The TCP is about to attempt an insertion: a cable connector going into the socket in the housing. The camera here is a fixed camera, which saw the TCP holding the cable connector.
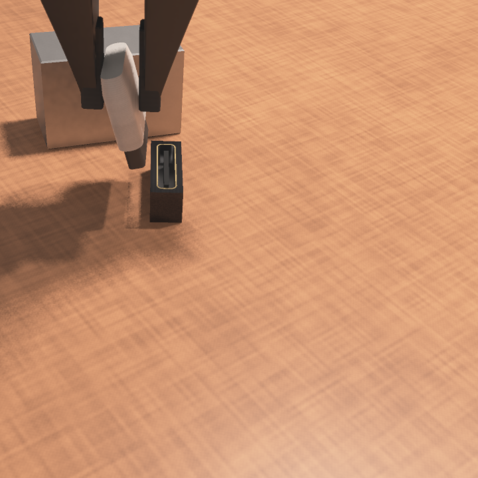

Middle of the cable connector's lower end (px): (139, 148)
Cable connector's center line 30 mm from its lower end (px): (119, 79)
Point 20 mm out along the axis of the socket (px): (167, 122)
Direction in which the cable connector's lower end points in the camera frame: [0.17, 0.78, 0.60]
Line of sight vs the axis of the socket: 56.2°
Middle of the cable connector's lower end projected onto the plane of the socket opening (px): (139, 166)
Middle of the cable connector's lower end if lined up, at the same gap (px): (167, 147)

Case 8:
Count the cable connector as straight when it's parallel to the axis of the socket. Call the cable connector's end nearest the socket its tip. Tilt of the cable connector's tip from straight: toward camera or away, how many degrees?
Toward, 2.6°

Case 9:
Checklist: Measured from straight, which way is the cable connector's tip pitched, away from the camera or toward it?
The tip is pitched 2.6° toward the camera.

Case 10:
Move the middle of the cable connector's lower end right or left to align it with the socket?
Right

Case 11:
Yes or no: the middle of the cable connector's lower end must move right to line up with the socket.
Yes

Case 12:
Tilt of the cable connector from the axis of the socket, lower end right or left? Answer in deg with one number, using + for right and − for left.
14.3
